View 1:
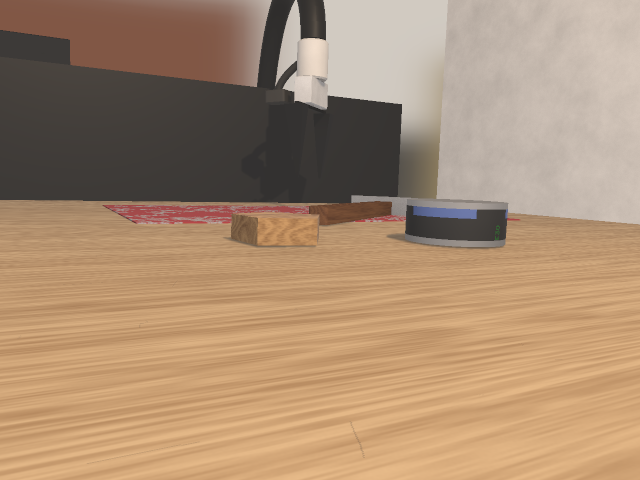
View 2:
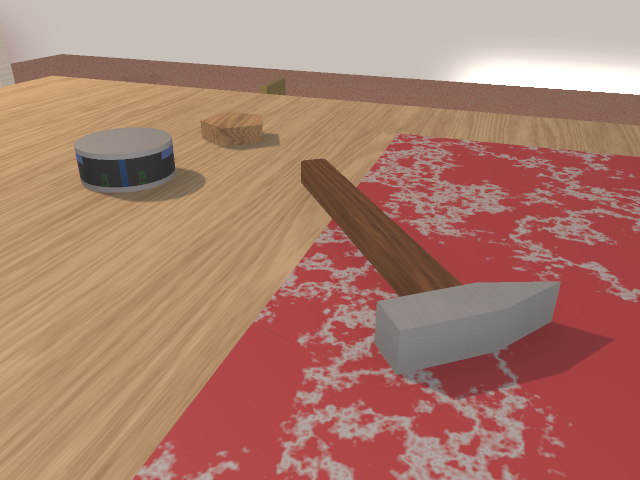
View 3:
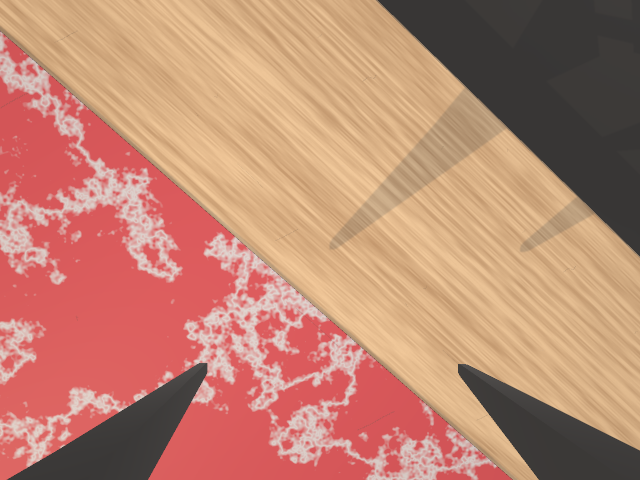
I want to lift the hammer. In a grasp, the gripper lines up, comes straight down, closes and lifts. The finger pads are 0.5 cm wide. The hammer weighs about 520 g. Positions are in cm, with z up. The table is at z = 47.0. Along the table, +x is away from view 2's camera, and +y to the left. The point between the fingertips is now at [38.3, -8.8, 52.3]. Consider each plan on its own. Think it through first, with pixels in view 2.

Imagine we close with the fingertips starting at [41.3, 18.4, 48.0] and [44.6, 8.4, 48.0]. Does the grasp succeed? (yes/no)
Open fingertips: [333, 328] and [506, 295]
Their height above the table: 1.0 cm
Way in: clear.
The fingers overlap it by 1.0 cm from their tips.
Width at the pads: 2.3 cm
Once gripped, the pads press on it head-on.
Weight: about 520 g
Center of mass: [441, 304], 0.1 cm horizontally from the middle of where it's gripped
The pads can hold that.
Answer: yes

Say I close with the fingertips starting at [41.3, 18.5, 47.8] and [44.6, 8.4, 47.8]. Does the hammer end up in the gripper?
Open fingertips: [332, 332] and [505, 299]
Their height above the table: 0.8 cm
Way in: clear.
The fingers overlap it by 1.2 cm from their tips.
Width at the pads: 2.3 cm
Once gripped, the pads press on it head-on.
Weight: about 520 g
Center of mass: [441, 304], 0.1 cm horizontally from the middle of where it's gripped
The pads can hold that.
Answer: Yes.
